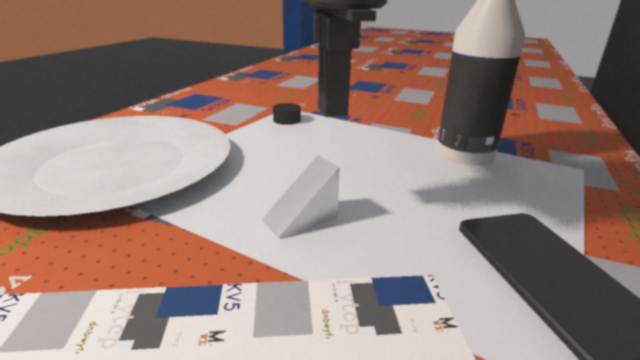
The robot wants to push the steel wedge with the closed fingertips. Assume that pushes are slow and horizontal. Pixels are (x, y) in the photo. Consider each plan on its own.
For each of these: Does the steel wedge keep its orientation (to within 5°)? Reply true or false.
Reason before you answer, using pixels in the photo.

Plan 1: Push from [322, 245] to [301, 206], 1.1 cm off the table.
Center of mass: [308, 200]
Looking along the push, its line passes 0.6 cm left of the center of mass.
Pushing on the left turns it clockwise.
Answer: false

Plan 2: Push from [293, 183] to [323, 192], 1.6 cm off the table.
Center of mass: [308, 200]
Looking along the push, its line passes 2.1 cm left of the center of mass.
Pushing on the left turns it clockwise.
Answer: false

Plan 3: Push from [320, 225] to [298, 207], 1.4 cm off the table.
Center of mass: [308, 200]
Looking along the push, its line passes 1.2 cm left of the center of mass.
Pushing on the left turns it clockwise.
Answer: false

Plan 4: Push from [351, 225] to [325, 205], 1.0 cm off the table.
Center of mass: [308, 200]
Looking along the push, its line passes 1.4 cm right of the center of mass.
Pushing on the right turns it counterclockwise.
Answer: false

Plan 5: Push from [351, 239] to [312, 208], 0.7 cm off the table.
Center of mass: [308, 200]
Looking along the push, its line passes 0.5 cm right of the center of mass.
Pushing on the right turns it counterclockwise.
Answer: false

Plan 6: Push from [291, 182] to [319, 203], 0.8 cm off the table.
Center of mass: [308, 200]
Looking along the push, its line passes 1.3 cm left of the center of mass.
Pushing on the left turns it clockwise.
Answer: false
